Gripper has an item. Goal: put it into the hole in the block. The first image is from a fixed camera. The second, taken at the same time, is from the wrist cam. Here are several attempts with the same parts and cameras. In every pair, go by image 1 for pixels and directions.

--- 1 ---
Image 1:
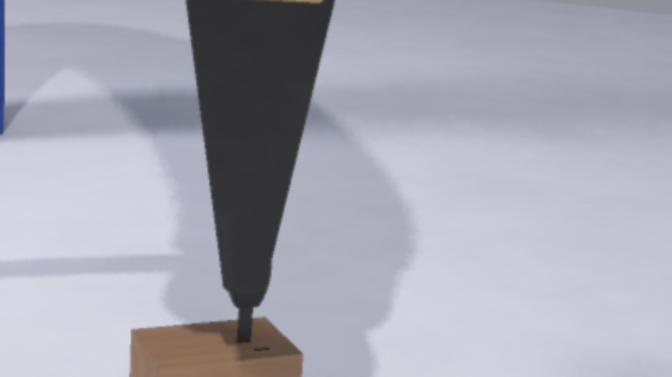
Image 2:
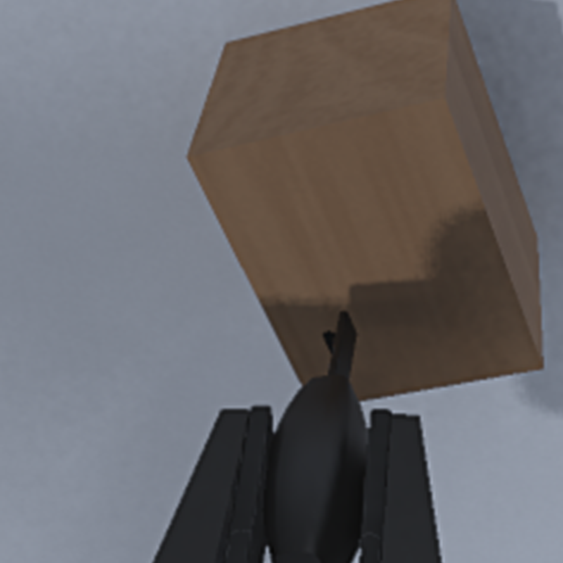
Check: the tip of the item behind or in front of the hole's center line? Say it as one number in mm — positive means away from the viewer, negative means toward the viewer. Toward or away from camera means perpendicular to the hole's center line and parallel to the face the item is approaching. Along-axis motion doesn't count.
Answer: 1.6

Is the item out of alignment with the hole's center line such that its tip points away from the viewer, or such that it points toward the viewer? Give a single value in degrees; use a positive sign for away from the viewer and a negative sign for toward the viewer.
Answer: 2

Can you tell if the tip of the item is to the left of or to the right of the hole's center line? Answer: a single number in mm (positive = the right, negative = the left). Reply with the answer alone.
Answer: -4.8

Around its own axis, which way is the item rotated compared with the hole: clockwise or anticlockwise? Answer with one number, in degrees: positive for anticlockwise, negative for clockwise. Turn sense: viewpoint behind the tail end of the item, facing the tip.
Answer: 0

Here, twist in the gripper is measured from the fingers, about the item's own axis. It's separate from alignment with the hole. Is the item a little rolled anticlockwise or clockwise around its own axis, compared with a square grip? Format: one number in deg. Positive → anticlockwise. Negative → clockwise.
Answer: 18

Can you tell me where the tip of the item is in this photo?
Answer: [243, 342]

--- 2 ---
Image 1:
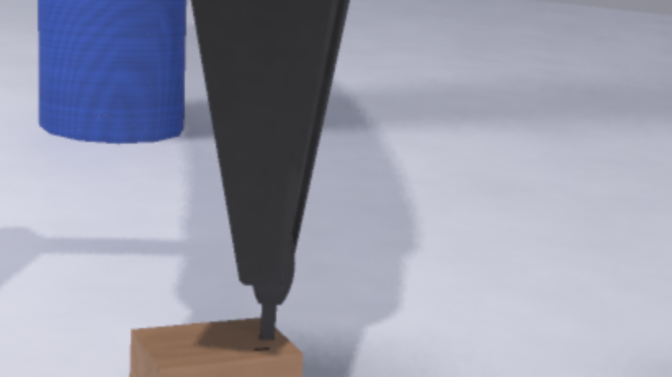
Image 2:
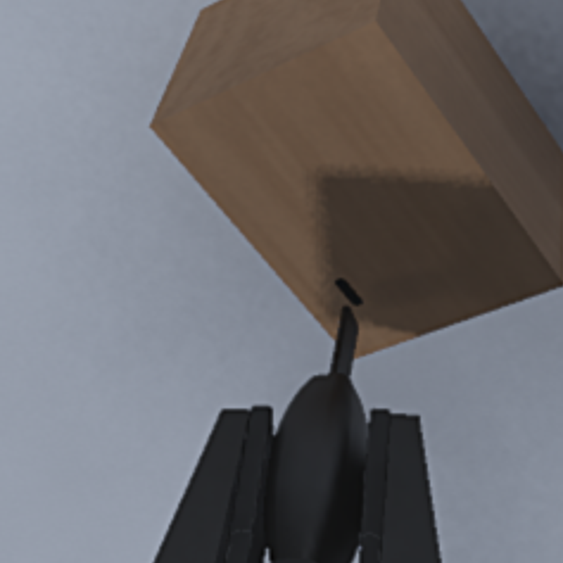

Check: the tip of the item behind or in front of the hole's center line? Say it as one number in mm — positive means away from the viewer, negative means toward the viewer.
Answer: 0.4

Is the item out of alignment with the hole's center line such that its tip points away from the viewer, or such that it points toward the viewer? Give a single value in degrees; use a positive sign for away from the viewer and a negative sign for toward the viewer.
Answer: 0

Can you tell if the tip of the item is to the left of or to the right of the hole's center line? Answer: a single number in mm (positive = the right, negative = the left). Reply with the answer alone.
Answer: 1.2

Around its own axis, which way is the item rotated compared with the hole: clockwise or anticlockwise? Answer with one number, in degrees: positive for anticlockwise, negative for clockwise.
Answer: -15

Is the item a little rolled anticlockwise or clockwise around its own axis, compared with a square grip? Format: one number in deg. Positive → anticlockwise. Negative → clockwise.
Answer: 17

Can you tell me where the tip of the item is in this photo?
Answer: [266, 339]

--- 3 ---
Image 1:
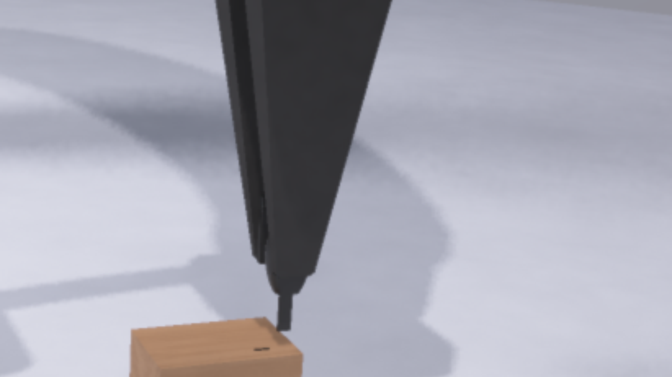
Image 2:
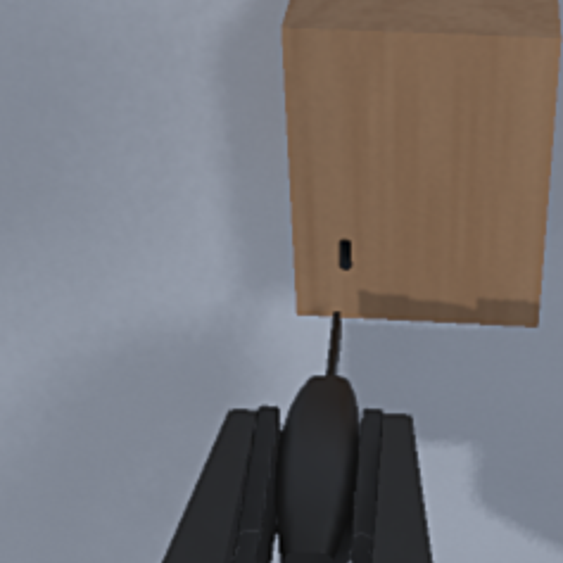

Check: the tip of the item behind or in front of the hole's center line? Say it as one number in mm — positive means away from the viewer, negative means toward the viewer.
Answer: 1.8

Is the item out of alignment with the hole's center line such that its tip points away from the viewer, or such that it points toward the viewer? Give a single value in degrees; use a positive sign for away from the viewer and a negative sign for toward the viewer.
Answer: -2

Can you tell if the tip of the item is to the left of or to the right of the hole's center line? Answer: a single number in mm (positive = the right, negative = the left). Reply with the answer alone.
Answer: 5.4

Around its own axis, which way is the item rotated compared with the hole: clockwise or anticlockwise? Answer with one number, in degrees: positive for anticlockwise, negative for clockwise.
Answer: 0

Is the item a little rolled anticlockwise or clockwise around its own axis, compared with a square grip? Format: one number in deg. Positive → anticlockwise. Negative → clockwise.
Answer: 0

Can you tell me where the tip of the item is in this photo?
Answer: [283, 330]

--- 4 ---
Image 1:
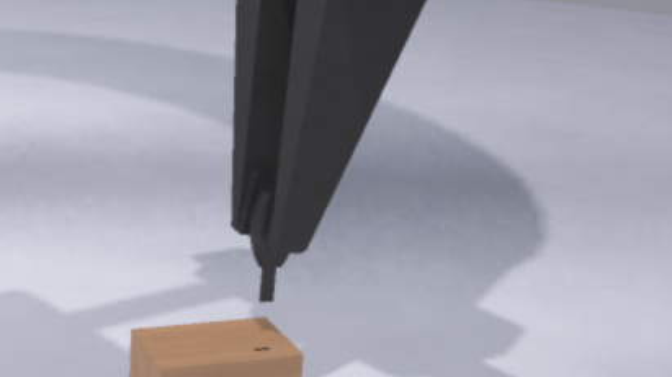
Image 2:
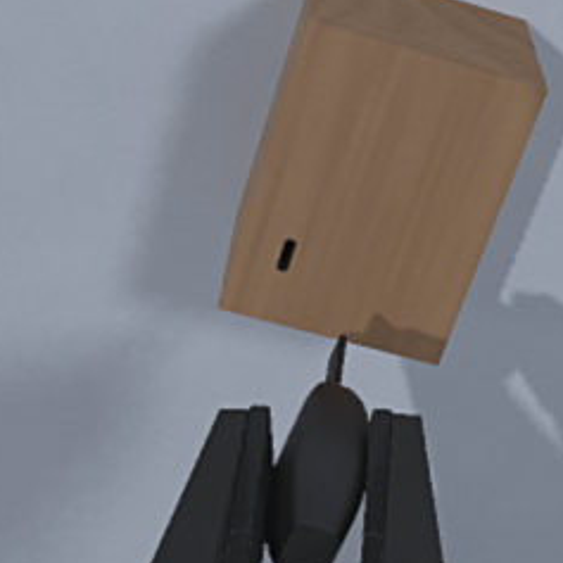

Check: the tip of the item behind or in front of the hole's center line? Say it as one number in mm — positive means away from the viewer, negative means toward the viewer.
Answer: 8.5

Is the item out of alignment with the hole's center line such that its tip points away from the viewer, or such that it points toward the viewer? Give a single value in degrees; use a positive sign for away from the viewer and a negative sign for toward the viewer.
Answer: 3

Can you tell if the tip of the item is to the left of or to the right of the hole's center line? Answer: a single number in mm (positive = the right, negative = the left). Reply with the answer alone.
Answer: 0.4

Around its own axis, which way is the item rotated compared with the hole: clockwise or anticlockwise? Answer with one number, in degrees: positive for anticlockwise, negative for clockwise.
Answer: -5

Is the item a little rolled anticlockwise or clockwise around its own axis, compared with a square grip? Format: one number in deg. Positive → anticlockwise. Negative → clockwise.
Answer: -22

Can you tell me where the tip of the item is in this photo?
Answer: [266, 301]

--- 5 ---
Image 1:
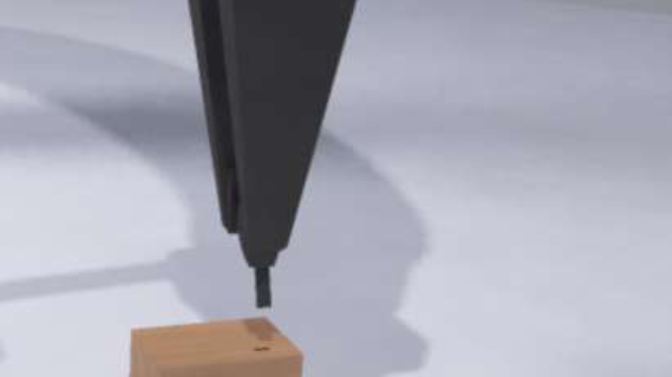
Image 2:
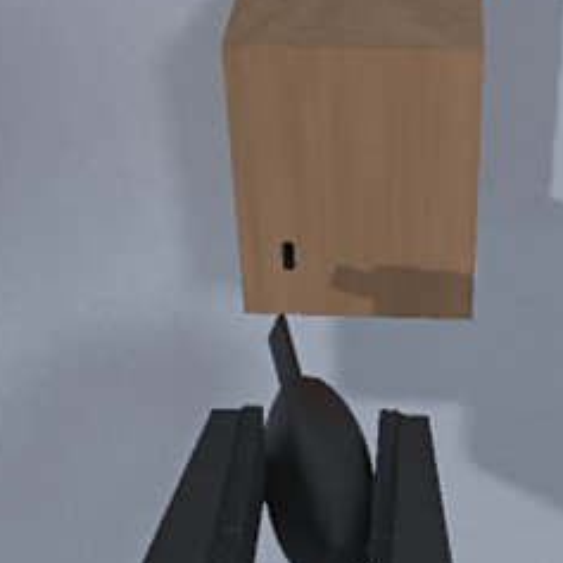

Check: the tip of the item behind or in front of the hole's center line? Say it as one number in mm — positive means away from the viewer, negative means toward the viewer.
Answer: 0.0

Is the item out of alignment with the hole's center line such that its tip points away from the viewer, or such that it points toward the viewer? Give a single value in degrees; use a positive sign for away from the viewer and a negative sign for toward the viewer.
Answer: -17

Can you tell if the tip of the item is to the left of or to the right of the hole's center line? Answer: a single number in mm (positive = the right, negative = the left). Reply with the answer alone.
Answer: 0.0

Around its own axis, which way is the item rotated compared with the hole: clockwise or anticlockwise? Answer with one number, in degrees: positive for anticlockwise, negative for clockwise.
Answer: -23

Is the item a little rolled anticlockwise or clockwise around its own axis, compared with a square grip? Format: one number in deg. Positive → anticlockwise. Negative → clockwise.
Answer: -23

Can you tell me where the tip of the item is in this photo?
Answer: [264, 307]

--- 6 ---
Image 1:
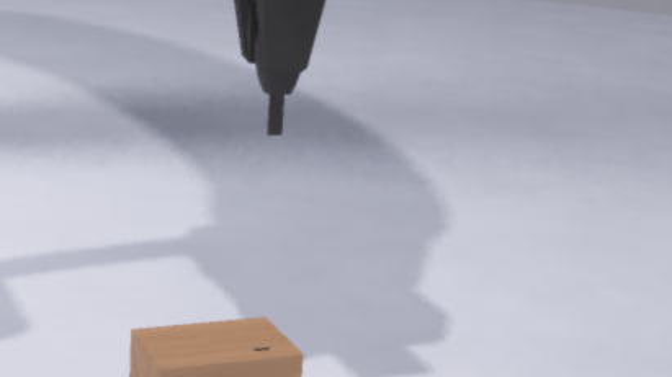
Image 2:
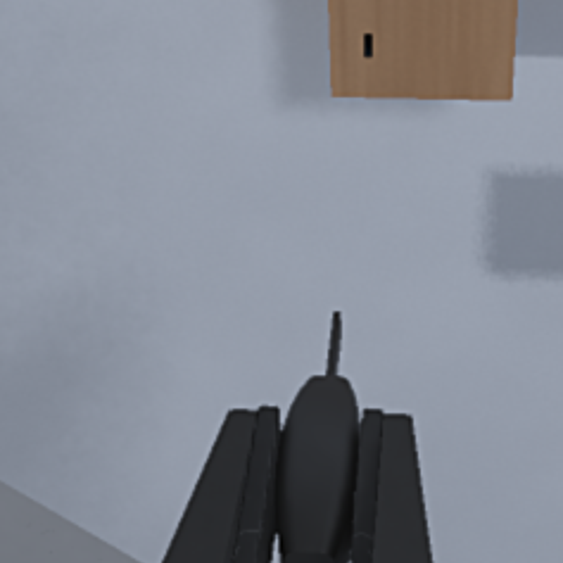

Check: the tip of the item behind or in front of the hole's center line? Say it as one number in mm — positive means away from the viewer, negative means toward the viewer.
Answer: 0.0

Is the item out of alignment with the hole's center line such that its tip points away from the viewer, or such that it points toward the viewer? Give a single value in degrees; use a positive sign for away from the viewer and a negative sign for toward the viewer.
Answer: 0

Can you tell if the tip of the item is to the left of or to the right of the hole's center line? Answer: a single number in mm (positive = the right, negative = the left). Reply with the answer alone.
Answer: 0.0

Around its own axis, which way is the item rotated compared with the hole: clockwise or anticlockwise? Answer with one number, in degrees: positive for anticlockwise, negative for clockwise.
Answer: 0

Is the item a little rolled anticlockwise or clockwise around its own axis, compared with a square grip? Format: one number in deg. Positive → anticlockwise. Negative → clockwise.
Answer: 0

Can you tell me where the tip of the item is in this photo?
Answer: [274, 134]
